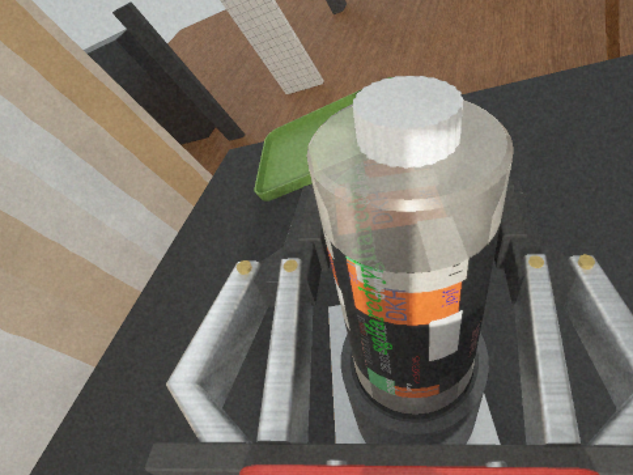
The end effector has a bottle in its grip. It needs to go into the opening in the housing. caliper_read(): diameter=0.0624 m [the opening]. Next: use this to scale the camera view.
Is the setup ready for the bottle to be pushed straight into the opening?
Yes. It's lined up and straight, so guide it straight in.
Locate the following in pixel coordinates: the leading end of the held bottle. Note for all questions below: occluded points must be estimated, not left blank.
(413, 354)
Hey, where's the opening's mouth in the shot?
(413, 354)
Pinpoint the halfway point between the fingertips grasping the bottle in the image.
(409, 198)
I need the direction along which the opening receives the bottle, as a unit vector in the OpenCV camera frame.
[0.05, 0.70, 0.71]
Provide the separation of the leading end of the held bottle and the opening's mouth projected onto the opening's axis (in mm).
1.0 mm
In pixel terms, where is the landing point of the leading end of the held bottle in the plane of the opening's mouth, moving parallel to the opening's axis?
(413, 355)
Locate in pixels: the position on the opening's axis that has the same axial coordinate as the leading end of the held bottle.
(413, 353)
